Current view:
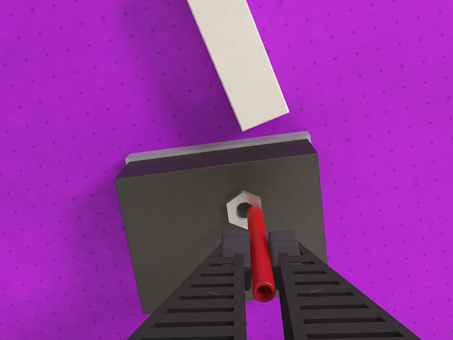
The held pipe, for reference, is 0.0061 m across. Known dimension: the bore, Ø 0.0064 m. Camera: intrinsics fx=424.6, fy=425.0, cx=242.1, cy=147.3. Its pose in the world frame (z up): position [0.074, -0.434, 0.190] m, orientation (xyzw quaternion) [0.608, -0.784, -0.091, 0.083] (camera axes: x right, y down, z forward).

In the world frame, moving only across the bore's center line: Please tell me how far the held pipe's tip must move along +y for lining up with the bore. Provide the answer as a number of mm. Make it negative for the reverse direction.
3.6

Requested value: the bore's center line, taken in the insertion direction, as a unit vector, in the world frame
[0.00, 0.00, -1.00]

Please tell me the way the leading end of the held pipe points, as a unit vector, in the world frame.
[0.00, 0.00, -1.00]

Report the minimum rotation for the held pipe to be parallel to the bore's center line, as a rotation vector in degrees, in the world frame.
[0, 0, 0]

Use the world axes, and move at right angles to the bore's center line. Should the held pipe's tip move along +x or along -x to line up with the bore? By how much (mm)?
1.3 mm +x

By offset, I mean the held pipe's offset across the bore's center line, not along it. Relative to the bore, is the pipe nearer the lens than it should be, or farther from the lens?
Farther

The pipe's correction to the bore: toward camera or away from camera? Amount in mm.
Toward camera, 0.7 mm.

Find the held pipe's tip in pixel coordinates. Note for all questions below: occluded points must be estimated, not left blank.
[254, 213]

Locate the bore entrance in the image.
[244, 211]

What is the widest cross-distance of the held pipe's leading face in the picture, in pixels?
16

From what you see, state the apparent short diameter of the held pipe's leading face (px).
15

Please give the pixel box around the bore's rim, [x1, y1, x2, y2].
[236, 203, 253, 218]

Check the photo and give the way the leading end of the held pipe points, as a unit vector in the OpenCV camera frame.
[-0.02, -0.24, 0.97]

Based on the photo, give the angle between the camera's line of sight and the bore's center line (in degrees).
23

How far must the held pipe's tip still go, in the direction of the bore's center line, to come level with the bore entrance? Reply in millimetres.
1.5 mm

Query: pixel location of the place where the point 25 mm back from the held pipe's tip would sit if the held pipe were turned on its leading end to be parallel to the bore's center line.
[258, 243]

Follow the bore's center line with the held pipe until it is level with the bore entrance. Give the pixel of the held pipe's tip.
[254, 212]

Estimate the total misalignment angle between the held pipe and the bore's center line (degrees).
0
